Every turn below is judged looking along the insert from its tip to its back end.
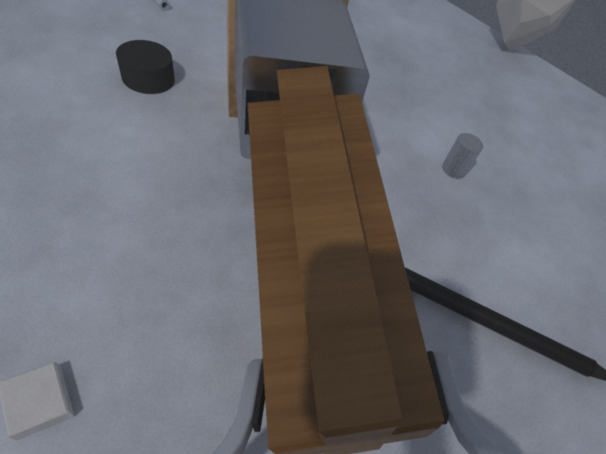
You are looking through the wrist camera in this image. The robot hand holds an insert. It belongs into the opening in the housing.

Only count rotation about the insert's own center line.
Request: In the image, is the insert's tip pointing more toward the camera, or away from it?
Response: away
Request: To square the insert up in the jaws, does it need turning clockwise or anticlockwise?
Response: clockwise
